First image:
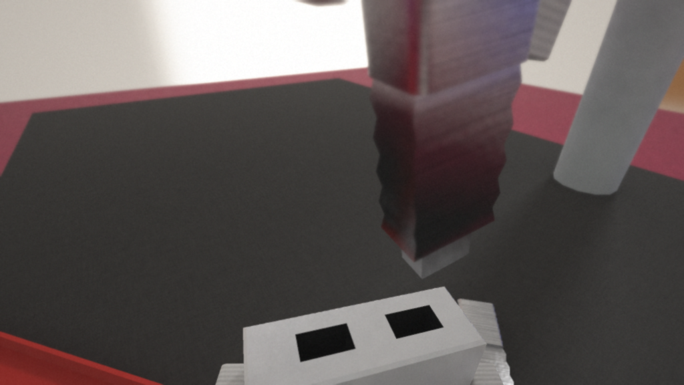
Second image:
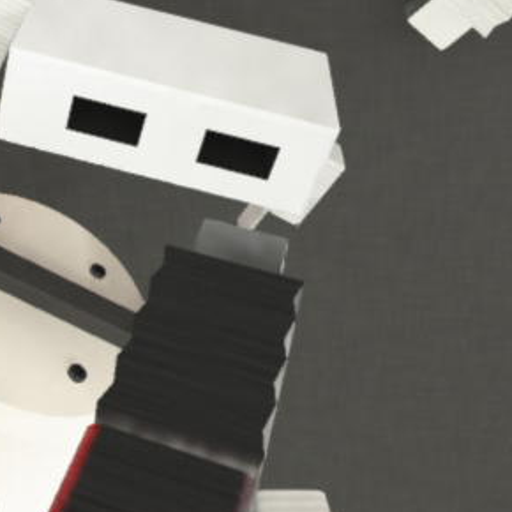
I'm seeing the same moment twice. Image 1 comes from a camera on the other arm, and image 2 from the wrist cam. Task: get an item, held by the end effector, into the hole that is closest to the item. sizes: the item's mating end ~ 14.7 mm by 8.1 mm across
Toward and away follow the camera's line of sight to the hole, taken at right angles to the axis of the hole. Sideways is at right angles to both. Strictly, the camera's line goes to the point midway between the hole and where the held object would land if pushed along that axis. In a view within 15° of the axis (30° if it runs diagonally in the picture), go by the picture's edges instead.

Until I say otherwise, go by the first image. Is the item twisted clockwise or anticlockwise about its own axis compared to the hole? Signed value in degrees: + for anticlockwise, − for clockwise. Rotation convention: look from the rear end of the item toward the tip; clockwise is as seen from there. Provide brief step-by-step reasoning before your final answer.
Across its tip, its midline runs from (412, 268) to (456, 245)
Matched to the hole, that would run from (410, 265) to (459, 248)
So it's rolled about 10° anticlockwise
So: +10

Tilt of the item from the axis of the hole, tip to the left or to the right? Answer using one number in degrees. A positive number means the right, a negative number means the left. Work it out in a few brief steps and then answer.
Tip at (434, 256)
50 mm back along its center line: (445, 54)
If it were straight, that would be at (482, 45)
The difference has a component of 33.5 px to the left
At about 6.0 px/mm, that's 33.5 / 6.0 = 5.6 mm
Its rear end leans asin(5.6 / 50) = 6° that way, so its tip points to the right
So: +6

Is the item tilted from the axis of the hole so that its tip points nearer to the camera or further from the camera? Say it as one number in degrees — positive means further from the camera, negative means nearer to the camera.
+10

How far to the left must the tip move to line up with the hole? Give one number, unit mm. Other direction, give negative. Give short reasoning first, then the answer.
Tip at (434, 256), hole at (413, 320)
Gap along the axis ≈ 25.3 mm
Pushed straight in, it lands at (420, 322)
Its miss has a component of 6.6 px to the right
Scale that way ≈ 3.54 px/mm
Offset = 6.6 / 3.54 = 1.9 mm
So: +1.9
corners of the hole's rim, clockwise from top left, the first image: (384, 314), (429, 304), (443, 327), (396, 339)
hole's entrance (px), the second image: (237, 155)
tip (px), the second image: (243, 244)
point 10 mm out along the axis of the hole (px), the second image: (237, 185)
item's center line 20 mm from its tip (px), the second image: (216, 328)
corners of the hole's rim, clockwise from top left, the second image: (206, 128), (281, 147), (267, 180), (194, 162)
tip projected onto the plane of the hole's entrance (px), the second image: (243, 160)
